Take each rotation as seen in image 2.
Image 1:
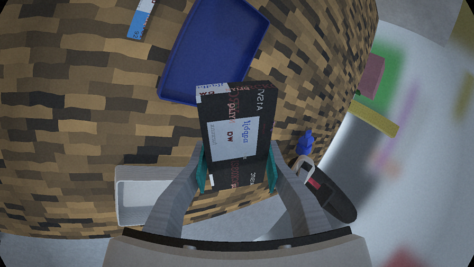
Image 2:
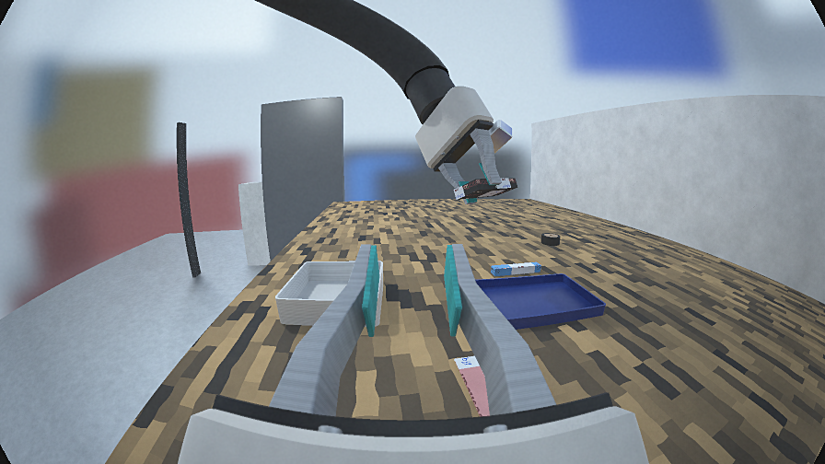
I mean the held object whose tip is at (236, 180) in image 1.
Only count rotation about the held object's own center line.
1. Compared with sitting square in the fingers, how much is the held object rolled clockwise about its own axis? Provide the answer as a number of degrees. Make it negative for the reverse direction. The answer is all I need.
12
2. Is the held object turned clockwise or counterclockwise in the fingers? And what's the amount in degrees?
clockwise, 12°
